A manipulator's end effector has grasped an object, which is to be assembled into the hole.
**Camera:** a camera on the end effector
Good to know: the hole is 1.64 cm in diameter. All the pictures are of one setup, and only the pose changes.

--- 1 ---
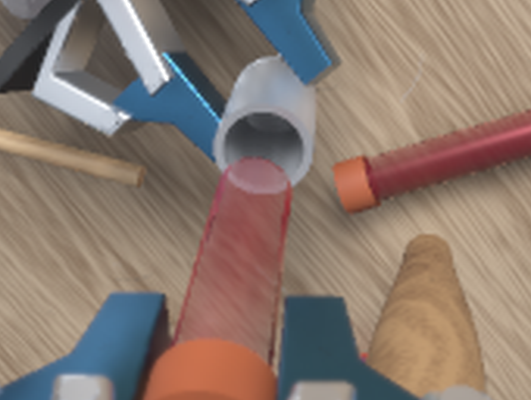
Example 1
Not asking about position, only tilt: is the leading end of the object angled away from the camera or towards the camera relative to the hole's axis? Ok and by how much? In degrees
0°
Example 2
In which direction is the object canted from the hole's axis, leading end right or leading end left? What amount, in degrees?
0°
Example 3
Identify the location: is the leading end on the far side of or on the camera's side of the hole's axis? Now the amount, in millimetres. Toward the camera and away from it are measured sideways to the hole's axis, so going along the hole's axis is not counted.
Far side, 0.5 mm
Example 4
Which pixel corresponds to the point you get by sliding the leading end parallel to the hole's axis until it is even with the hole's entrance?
x=263, y=152

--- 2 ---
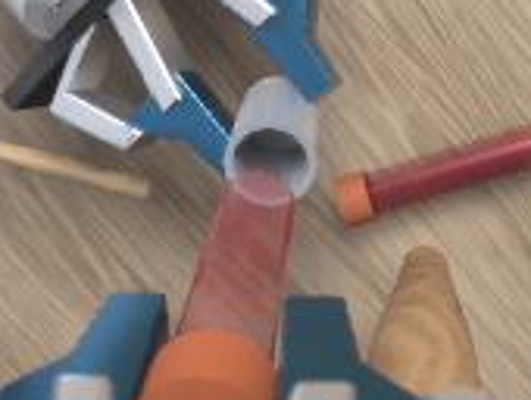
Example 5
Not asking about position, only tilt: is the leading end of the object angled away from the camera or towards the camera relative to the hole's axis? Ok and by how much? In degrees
Away, 2°
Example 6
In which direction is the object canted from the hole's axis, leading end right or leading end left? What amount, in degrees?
Right, 1°
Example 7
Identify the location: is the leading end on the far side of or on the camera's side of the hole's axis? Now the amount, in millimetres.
Camera's side, 3.4 mm
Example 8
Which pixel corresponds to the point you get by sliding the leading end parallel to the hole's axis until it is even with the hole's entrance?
x=270, y=149

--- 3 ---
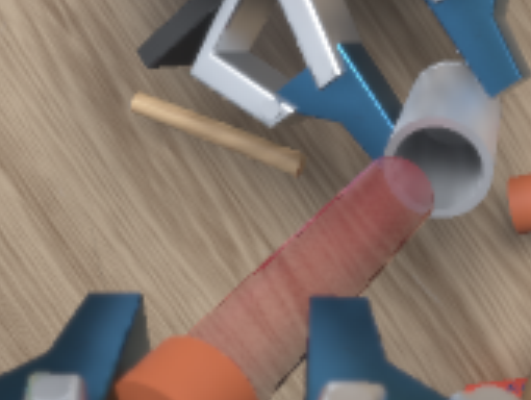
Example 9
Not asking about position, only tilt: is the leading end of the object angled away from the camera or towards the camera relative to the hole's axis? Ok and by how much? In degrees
Towards, 6°
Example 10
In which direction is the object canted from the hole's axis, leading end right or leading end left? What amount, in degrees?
Right, 15°
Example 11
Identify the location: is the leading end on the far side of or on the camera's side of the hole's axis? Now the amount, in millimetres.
Far side, 2.7 mm
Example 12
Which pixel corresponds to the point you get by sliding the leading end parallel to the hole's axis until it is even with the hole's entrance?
x=406, y=172

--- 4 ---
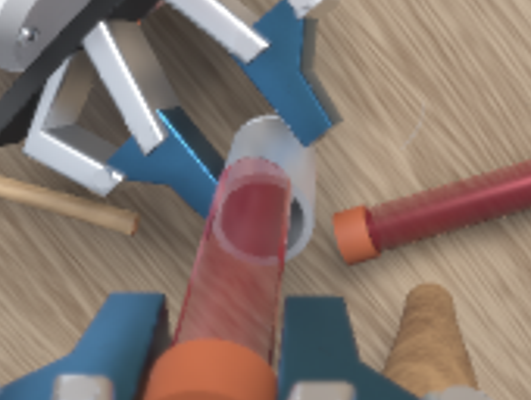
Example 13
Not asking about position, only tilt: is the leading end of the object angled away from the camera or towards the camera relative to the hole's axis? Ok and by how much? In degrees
Towards, 1°
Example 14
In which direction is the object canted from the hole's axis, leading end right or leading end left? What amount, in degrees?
0°
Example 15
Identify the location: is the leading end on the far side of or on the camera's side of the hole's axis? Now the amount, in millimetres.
Camera's side, 8.9 mm
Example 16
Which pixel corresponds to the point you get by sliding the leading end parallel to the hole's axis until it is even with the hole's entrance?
x=257, y=177

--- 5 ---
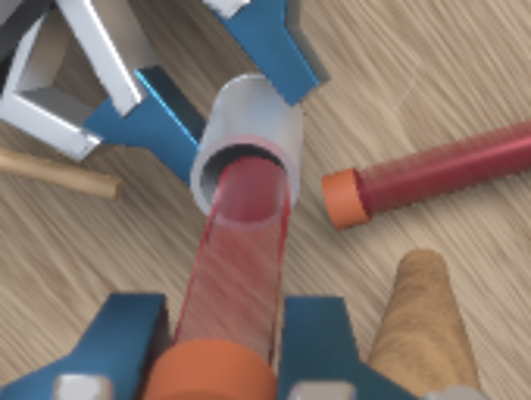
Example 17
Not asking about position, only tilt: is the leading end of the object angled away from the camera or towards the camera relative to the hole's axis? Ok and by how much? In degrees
Away, 2°
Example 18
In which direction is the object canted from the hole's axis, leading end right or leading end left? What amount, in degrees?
Right, 1°
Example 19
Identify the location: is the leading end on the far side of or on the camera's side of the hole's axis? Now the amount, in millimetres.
Far side, 0.4 mm
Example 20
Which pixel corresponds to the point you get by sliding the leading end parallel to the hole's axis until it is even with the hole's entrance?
x=255, y=188

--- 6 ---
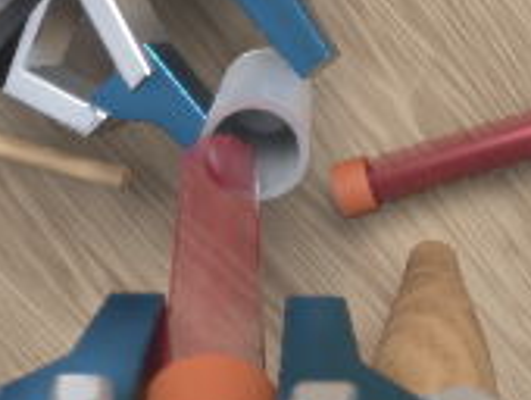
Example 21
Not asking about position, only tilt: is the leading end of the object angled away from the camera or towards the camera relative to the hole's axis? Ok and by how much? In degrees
Towards, 5°
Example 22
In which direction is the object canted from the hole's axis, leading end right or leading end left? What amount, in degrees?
Left, 8°
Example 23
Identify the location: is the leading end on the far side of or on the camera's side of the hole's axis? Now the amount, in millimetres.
Far side, 3.5 mm
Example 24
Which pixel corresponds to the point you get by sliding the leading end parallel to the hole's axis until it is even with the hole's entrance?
x=221, y=160

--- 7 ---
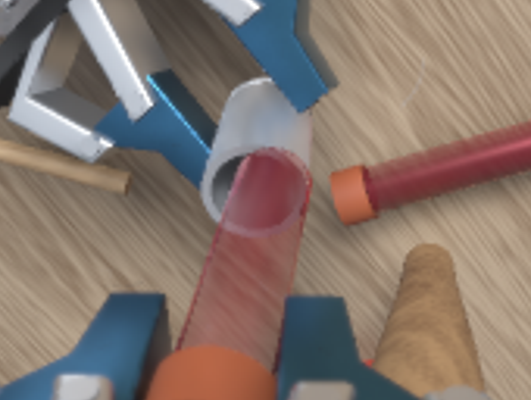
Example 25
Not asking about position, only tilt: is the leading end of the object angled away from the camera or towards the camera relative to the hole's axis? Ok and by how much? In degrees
0°
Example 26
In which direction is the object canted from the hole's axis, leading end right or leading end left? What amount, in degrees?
Right, 4°
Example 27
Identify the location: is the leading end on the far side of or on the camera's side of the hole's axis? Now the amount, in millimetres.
Camera's side, 4.9 mm
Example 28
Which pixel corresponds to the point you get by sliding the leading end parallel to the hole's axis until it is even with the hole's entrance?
x=275, y=172

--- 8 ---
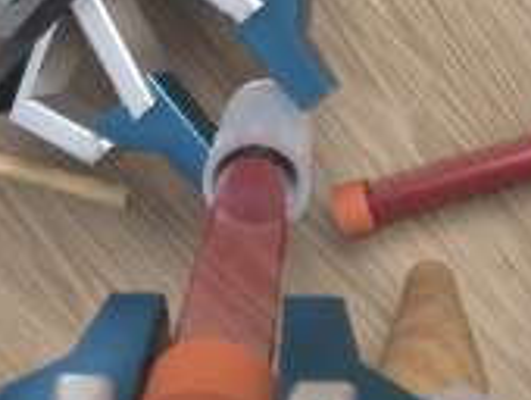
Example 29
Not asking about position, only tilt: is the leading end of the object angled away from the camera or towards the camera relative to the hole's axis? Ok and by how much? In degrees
0°
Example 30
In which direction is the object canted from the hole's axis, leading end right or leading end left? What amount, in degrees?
0°
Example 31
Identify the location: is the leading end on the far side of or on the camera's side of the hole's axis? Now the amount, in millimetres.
0.0 mm
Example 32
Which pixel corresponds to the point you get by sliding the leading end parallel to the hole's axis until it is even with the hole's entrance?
x=255, y=185
